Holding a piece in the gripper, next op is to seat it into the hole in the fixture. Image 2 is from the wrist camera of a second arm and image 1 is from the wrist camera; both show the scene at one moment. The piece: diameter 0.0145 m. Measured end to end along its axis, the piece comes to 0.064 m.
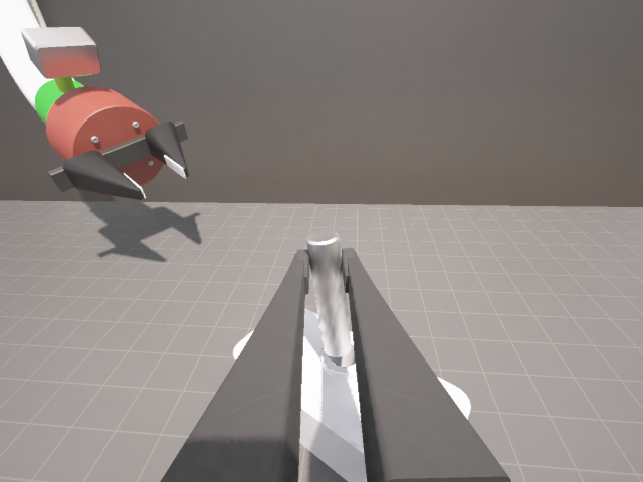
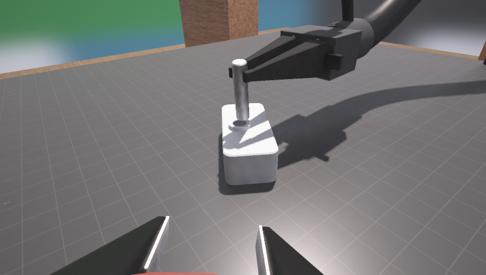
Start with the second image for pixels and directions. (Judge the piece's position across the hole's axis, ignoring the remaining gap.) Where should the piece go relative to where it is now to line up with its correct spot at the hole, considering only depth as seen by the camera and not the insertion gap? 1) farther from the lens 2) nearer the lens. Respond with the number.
1

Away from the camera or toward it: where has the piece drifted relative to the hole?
Toward it

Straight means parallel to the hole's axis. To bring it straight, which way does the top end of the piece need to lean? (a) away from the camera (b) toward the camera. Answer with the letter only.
a

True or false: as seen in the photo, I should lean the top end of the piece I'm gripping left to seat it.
False

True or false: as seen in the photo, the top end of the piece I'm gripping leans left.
True

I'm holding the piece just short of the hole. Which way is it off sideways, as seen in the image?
Right.

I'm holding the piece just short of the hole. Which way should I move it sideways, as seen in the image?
Left.
